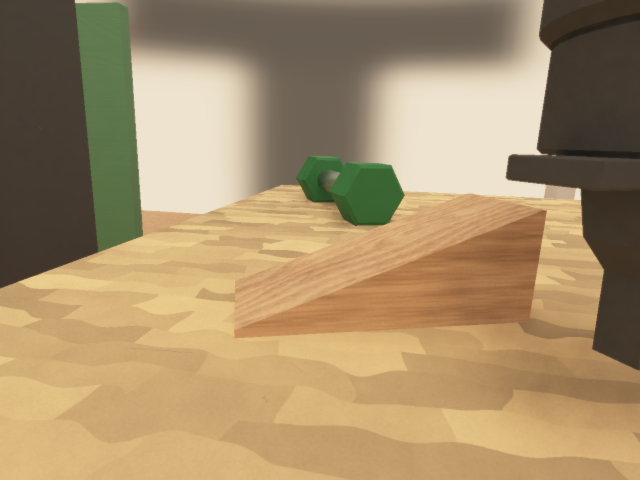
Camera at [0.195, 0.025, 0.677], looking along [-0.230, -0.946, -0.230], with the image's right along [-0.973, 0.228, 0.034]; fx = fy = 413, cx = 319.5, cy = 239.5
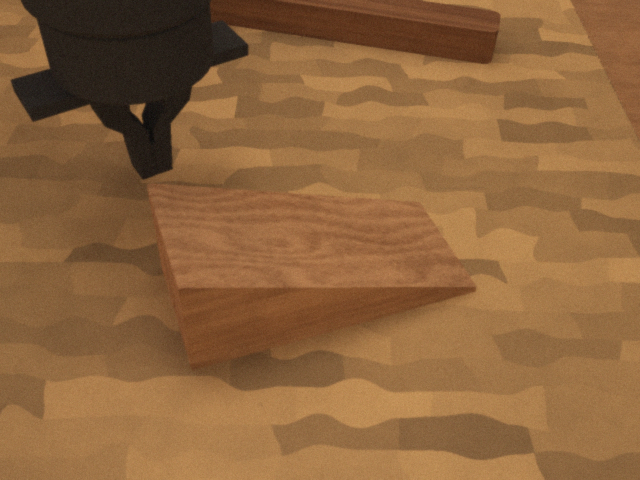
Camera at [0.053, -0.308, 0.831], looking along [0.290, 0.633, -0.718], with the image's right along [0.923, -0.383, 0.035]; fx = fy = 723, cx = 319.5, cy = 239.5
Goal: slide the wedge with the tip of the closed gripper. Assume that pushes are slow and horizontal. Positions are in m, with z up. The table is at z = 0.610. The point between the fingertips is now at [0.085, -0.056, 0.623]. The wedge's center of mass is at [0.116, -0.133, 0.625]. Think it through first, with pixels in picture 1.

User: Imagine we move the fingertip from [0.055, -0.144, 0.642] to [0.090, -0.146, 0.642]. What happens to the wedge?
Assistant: Center of mass: [410, 268]
Path: [518, 224] to [452, 224]
Looking along the push, its line passes 0.014 m right of the center of mass.
Pushing on the right turns it counterclockwise.
Answer: It slides, and turns counterclockwise by about 10° (seen from above).
